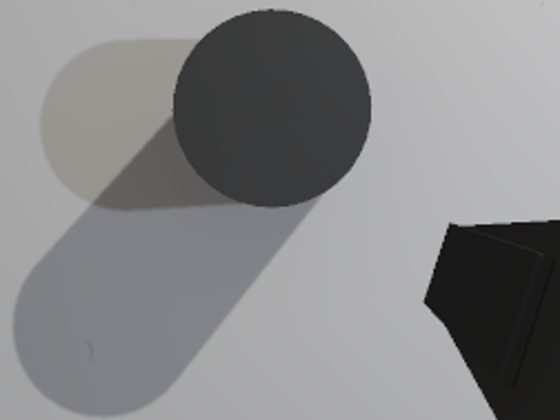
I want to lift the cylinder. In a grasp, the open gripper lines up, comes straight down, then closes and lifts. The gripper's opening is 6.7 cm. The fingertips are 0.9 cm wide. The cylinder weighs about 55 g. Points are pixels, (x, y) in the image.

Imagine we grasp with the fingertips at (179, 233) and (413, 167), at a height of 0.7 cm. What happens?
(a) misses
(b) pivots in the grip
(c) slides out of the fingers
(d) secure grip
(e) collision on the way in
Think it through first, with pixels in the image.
Way in: clear.
The fingers overlap it by 2.9 cm from their tips.
They meet a corner or a slope.
That's too steep for friction to hold.
Answer: c
